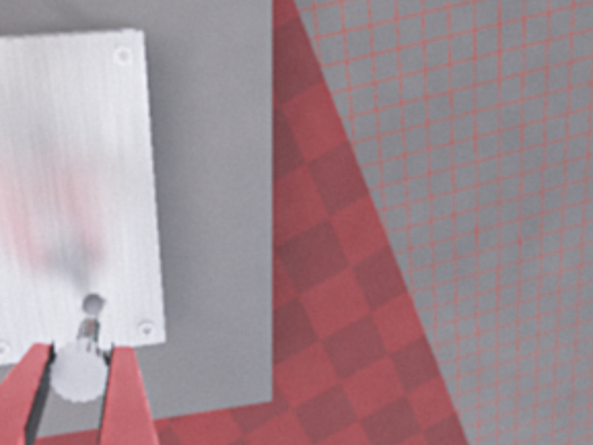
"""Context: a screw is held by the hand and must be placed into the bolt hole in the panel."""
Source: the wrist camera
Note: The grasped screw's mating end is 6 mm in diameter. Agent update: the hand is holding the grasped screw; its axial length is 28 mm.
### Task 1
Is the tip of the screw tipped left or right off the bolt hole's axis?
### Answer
Right
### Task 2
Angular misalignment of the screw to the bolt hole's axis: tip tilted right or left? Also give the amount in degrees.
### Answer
9.0 degrees right
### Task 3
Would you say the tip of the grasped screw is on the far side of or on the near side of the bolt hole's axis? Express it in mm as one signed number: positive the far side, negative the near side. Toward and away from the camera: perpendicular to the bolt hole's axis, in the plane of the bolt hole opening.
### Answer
-0.6
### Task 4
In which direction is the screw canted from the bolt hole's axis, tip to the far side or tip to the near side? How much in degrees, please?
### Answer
1.7 degrees to the far side
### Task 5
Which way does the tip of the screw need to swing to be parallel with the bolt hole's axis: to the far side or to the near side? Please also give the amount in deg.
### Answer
1.7 degrees to the near side
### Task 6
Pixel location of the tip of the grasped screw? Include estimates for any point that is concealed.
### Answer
[90, 325]
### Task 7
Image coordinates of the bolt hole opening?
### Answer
[93, 306]
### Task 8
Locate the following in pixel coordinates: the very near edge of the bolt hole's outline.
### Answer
[91, 295]
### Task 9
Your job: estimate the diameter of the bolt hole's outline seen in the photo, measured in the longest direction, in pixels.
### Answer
23
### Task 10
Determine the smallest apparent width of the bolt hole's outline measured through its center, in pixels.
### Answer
21
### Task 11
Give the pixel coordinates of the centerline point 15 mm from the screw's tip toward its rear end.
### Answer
[85, 350]
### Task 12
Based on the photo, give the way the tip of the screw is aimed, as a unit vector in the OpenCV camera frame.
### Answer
[-0.04, -0.39, 0.92]
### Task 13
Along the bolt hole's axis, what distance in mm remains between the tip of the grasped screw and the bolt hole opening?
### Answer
13.6 mm
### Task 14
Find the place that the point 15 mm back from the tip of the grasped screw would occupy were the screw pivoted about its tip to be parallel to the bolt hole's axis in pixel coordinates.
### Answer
[94, 351]
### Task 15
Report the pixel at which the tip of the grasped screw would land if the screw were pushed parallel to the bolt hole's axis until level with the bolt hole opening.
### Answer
[87, 305]
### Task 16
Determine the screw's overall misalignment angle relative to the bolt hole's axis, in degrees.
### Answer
9.2
